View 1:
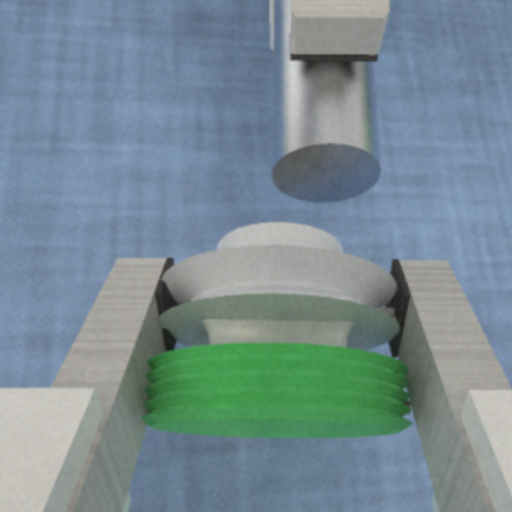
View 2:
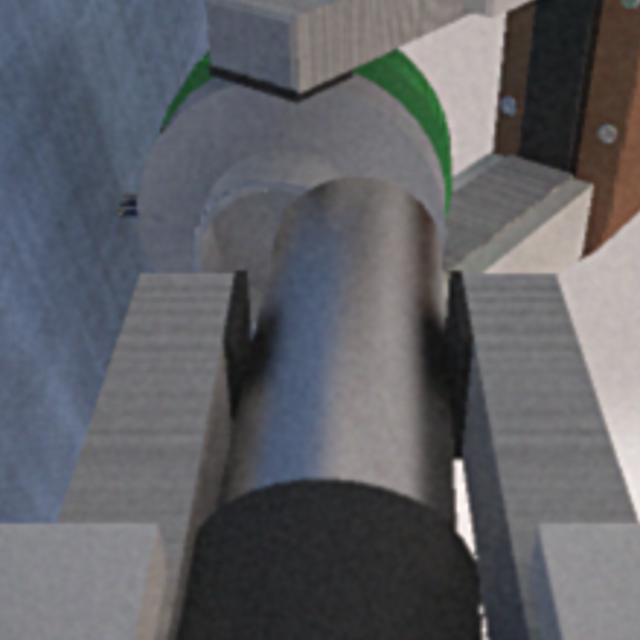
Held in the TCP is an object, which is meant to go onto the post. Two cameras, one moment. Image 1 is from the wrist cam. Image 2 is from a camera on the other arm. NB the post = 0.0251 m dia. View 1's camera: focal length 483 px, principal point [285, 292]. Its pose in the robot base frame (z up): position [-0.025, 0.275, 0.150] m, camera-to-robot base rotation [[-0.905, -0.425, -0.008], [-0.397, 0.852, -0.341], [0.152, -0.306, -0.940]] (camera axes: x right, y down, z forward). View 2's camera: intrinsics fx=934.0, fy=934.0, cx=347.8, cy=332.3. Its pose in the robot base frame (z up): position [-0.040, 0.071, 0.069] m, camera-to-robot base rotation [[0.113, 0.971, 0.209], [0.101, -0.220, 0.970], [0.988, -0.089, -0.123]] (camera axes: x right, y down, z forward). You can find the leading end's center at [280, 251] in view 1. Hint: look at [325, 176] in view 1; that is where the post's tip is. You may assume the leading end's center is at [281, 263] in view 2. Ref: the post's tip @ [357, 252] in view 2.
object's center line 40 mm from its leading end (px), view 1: [276, 416]
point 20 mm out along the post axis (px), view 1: [327, 256]
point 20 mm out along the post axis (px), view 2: [362, 190]
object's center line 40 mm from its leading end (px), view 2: [308, 161]
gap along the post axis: 13.2 mm
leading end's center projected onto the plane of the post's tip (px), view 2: [272, 307]
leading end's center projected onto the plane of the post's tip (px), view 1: [280, 203]
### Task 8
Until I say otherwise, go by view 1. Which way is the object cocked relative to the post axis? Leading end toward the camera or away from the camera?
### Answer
away
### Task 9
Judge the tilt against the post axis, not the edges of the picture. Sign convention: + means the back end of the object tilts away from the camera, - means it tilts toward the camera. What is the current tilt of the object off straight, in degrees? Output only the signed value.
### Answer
-2
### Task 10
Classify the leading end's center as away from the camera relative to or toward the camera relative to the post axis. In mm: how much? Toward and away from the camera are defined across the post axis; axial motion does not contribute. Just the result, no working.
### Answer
away, 12.9 mm
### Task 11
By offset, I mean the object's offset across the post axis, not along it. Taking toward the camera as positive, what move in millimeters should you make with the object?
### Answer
12.9 mm
